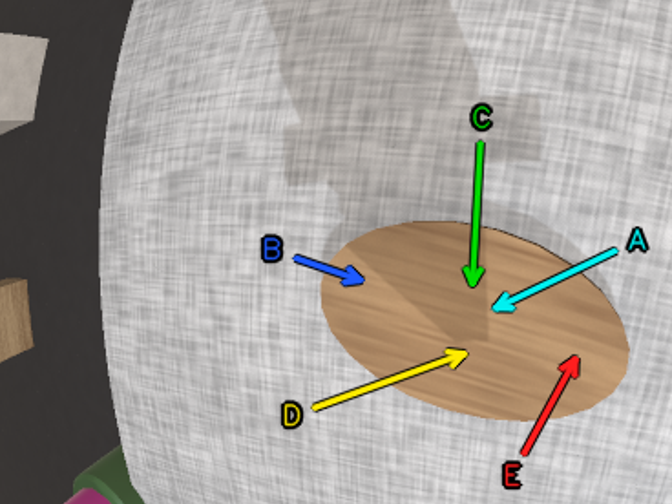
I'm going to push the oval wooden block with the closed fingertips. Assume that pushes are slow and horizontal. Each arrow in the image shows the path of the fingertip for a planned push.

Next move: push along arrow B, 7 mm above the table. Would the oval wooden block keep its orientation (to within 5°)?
Yes.
